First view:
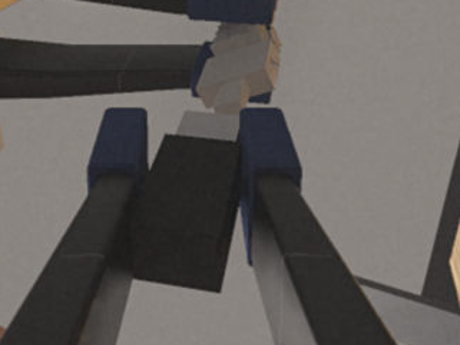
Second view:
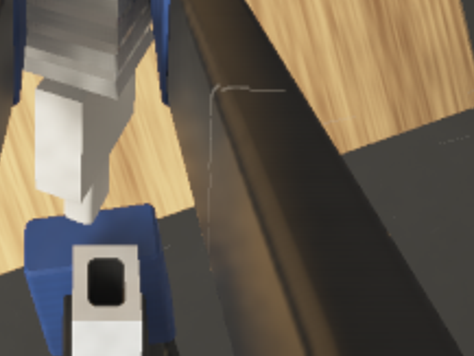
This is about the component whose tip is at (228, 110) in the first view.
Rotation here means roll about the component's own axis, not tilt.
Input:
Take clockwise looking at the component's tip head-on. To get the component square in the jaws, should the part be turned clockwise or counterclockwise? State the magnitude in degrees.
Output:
24 degrees clockwise
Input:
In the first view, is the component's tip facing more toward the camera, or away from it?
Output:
toward
